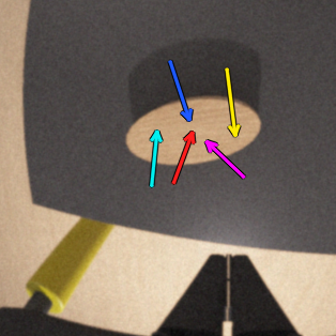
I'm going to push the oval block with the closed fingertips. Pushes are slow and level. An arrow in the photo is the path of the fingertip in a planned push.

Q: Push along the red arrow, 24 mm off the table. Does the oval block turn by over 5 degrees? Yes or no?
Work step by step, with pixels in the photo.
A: The push goes from (173, 182) to (192, 133).
In the photo, it goes mostly up.
The center of mass is at (192, 129).
The push's line passes through the center of mass.
Pushing up, through the center of mass, slides it with almost no turn.
Answer: No
